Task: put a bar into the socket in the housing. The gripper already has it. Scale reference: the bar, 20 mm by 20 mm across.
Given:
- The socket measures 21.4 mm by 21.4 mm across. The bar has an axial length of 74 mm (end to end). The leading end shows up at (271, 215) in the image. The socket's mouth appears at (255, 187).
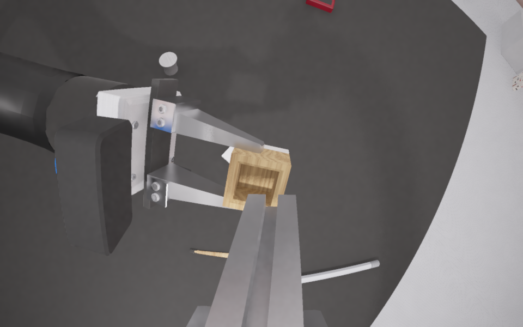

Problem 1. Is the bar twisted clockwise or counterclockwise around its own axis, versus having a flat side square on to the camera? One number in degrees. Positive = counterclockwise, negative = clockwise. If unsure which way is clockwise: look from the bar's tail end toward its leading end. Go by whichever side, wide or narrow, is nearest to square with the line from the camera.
5
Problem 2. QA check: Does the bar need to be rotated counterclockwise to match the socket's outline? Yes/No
No
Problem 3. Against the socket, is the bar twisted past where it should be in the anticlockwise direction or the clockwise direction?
anticlockwise
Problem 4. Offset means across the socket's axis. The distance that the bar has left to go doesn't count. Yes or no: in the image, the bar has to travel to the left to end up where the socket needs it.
Yes
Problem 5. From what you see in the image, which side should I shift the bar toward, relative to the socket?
The left
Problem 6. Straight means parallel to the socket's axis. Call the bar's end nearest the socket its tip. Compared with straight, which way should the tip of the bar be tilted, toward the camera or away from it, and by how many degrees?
Toward the camera, 2°
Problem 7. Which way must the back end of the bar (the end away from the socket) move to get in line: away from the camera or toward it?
Away from the camera
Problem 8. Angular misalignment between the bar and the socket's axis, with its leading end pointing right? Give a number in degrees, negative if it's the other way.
3
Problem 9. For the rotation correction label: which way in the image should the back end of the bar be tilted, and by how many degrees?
Right, 3°
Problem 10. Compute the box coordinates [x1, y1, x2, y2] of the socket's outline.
[232, 164, 279, 208]
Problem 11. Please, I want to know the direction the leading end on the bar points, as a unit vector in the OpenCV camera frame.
[0.09, -0.29, 0.95]
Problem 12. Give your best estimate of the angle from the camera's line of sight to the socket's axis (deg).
25
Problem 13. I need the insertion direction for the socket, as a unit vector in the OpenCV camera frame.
[0.04, -0.33, 0.94]
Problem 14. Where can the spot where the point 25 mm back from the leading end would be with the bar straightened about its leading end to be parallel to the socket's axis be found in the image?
(271, 251)
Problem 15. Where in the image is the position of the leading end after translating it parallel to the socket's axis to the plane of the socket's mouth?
(272, 187)
